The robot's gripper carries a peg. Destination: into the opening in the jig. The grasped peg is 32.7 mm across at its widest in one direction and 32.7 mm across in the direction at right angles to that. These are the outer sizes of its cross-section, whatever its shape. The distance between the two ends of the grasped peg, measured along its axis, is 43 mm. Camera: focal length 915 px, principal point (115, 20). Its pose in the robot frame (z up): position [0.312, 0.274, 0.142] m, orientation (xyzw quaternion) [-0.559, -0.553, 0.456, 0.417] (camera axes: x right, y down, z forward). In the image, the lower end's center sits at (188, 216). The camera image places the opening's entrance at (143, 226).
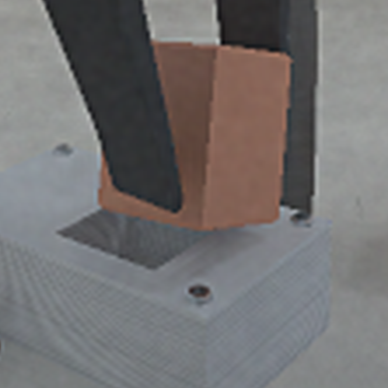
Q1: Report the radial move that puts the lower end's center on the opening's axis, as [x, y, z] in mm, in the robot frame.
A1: [-9.2, -11.4, 0.0]

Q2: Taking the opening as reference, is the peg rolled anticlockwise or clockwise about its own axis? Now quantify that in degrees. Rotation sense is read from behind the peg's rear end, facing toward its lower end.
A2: 2 degrees clockwise

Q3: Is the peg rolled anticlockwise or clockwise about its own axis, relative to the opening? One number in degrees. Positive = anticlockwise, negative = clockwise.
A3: -2

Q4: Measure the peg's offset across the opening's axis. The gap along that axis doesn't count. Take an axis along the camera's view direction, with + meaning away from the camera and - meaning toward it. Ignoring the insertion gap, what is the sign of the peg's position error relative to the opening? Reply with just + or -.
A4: -

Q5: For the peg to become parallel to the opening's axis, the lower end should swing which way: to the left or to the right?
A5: Right

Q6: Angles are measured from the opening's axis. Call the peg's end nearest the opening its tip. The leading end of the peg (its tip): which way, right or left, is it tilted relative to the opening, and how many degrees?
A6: Left, 7°

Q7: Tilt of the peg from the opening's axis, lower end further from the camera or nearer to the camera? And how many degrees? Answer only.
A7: 17 degrees nearer

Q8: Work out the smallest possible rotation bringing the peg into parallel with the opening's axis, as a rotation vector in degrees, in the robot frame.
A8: [7, 17, 0]

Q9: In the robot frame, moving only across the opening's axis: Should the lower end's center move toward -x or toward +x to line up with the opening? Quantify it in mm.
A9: 9.2 mm -x

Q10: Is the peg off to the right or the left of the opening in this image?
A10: The right

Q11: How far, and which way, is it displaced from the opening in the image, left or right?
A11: 11.5 mm right

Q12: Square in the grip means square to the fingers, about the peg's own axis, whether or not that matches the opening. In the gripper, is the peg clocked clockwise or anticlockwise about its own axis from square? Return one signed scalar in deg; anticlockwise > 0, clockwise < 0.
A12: 2

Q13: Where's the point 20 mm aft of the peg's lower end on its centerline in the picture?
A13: (194, 137)

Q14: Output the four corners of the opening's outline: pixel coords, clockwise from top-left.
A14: (54, 233), (135, 189), (232, 219), (154, 270)

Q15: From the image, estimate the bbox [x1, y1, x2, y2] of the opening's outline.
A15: [54, 189, 232, 270]

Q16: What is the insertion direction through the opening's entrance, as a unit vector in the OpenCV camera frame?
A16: [0.05, 0.97, 0.24]

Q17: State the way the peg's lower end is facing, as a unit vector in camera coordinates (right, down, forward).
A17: [-0.09, 0.99, -0.06]

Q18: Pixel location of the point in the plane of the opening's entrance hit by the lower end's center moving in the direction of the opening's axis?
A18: (188, 241)

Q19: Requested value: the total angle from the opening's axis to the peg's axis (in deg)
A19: 19
